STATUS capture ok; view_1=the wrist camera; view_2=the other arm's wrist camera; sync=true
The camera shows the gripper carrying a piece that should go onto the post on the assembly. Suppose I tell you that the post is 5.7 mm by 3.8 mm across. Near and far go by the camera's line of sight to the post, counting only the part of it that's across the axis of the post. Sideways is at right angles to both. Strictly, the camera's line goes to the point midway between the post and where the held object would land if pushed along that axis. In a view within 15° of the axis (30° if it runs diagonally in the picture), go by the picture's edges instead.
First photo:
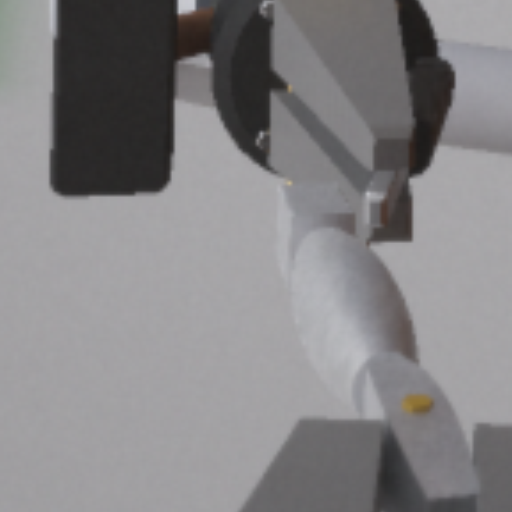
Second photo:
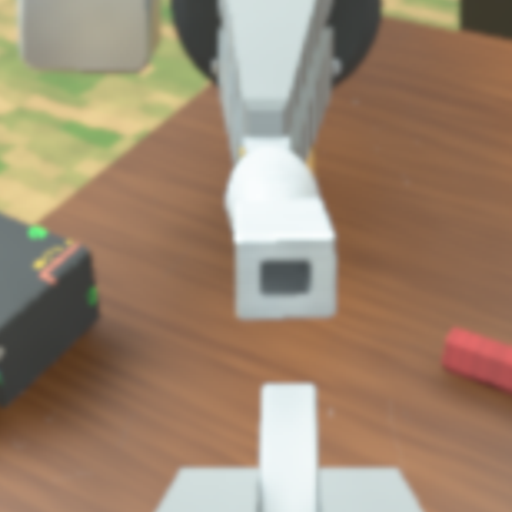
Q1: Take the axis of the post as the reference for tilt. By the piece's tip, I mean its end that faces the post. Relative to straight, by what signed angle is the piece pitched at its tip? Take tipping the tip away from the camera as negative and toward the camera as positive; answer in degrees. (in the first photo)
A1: -12°
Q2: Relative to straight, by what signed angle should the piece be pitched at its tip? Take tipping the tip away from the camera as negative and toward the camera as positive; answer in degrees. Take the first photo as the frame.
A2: +12°
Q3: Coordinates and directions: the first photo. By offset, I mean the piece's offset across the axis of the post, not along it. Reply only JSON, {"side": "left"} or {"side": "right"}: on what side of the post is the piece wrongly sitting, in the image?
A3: {"side": "left"}
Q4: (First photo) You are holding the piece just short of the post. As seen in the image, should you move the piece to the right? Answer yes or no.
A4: Yes
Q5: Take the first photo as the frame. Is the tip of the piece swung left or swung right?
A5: It's swung left.
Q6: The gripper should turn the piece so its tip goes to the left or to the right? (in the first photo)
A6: So the tip goes to the right.
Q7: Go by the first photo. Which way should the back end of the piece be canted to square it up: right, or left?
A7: It should be canted left.
